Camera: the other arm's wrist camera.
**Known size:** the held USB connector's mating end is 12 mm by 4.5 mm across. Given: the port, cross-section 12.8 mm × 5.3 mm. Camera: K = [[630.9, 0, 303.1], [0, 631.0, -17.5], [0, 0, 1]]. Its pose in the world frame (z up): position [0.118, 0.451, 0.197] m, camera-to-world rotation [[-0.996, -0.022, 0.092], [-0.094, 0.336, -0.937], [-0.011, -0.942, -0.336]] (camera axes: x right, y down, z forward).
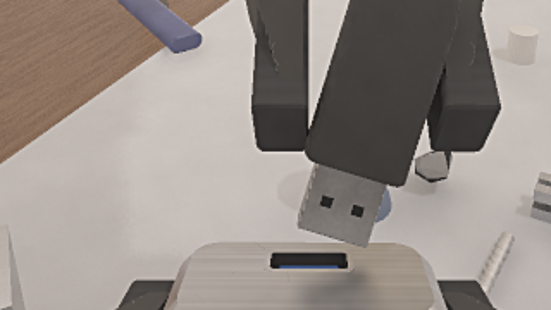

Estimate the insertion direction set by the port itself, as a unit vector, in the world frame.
[-0.02, 0.26, -0.96]
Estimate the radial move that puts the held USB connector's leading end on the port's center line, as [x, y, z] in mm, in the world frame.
[3.7, 1.2, 0.3]
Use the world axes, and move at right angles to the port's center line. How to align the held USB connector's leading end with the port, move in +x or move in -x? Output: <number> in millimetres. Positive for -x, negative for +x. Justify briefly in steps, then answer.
Move right ≈ -3.7 mm, along [-1.00, -0.07, 0.00]
Move away from the camera ≈ -1.0 mm, along [0.07, -0.96, -0.27]
x: -3.7 × -1.0 + -1.0 × 0.07 = 3.6 mm
Answer: -3.6
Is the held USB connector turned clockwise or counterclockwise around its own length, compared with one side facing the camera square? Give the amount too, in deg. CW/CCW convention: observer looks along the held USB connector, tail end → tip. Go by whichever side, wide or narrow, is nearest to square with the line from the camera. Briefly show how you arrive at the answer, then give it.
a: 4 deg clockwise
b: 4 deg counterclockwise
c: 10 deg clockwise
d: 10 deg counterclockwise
Across its tip, its midline runs from (297, 222) to (365, 242)
Square to the camera, that would run from (297, 219) to (365, 245)
So it's rolled about 10° counterclockwise
Answer: d
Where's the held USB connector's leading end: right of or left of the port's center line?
Right
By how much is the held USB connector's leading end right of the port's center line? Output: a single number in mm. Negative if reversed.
3.7
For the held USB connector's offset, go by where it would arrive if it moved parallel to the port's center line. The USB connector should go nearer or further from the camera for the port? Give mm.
Nearer, 1.0 mm.
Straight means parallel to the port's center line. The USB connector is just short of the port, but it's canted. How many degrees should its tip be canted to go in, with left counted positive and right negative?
-17°
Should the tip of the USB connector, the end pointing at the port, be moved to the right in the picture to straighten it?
Yes
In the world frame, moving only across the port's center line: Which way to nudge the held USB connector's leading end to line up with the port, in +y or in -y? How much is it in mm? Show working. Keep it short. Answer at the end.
Move right ≈ -3.7 mm, along [-1.00, -0.07, 0.00]
Move away from the camera ≈ -1.0 mm, along [0.07, -0.96, -0.27]
y: -3.7 × -0.07 + -1.0 × -0.96 = 1.2 mm
Answer: 1.2 mm +y
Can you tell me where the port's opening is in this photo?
(308, 260)
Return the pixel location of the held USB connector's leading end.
(331, 232)
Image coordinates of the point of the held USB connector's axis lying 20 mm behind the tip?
(367, 120)
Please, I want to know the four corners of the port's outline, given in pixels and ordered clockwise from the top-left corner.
(271, 252), (346, 252), (348, 269), (269, 268)
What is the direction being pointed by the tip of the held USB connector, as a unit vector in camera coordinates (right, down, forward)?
[-0.29, 0.95, 0.08]
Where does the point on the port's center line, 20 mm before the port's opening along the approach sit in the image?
(308, 143)
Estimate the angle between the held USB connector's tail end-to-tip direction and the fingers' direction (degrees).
47
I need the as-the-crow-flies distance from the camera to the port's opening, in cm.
11.5 cm
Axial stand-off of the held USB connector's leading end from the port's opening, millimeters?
4.4 mm
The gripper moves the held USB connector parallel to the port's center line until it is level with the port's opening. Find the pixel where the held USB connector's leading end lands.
(331, 257)
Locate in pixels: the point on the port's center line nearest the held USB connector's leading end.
(308, 234)
